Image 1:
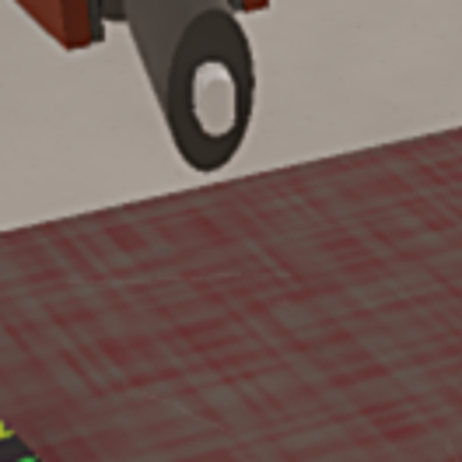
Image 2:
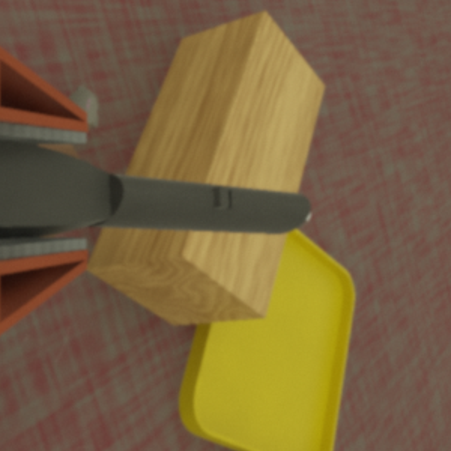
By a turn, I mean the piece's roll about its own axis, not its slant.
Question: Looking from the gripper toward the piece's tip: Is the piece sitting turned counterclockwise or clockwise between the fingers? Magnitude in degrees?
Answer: counterclockwise, 13 degrees

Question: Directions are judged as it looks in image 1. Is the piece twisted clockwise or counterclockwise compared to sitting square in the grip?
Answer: clockwise

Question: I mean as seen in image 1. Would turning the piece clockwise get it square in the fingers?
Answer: no
